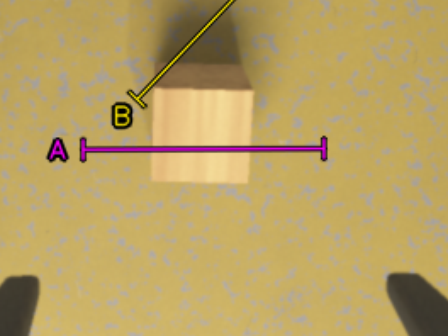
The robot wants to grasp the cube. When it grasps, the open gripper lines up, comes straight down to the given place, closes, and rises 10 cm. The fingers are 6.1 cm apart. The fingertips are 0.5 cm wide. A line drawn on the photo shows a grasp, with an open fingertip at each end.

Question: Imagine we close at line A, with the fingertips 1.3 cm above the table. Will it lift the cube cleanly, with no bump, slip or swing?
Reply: Yes
